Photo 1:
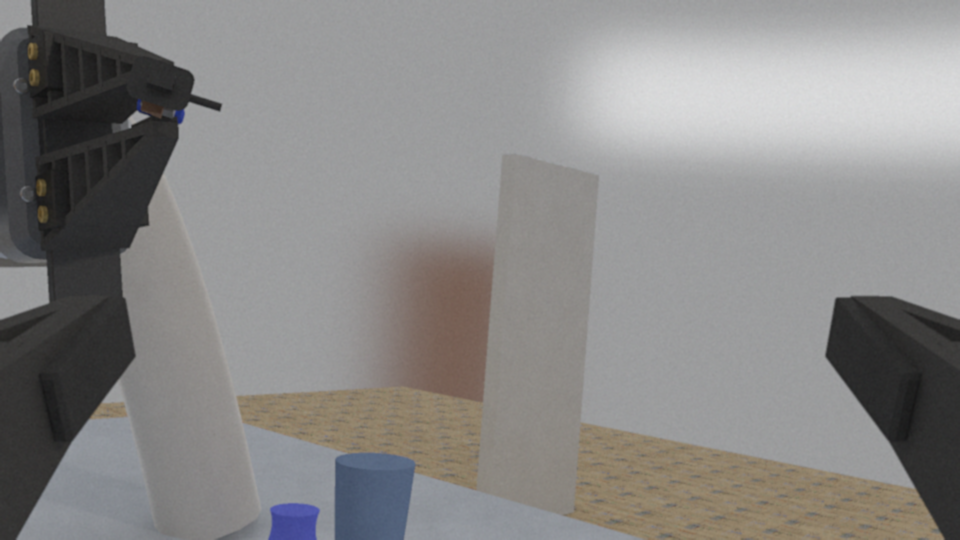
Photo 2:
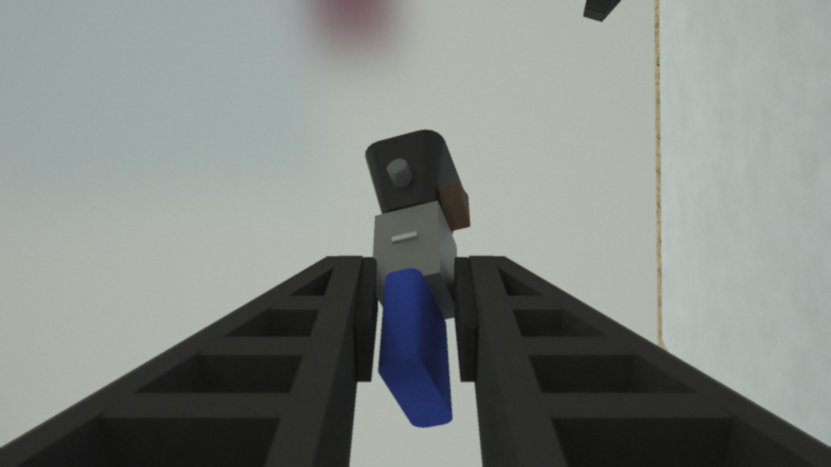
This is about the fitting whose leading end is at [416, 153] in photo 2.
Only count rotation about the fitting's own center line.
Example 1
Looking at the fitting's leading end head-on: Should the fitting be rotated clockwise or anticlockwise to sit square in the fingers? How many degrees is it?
Anticlockwise, 18°
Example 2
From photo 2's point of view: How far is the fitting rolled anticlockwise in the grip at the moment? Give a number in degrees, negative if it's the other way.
+18
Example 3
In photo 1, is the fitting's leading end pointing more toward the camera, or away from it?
Toward
